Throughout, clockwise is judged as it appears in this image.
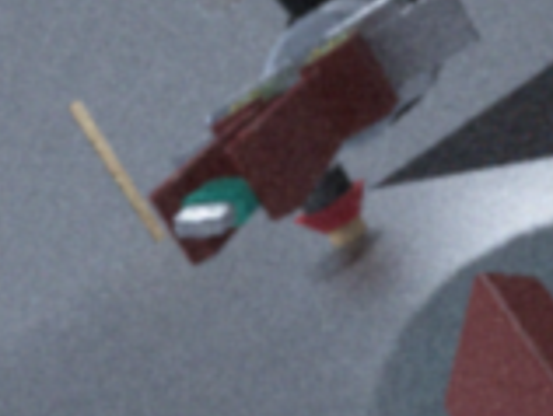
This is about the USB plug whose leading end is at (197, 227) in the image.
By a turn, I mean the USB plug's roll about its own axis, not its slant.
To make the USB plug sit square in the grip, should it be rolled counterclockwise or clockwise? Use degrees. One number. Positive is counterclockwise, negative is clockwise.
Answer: +24
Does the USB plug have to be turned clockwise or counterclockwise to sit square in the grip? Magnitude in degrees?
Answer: 24° counterclockwise
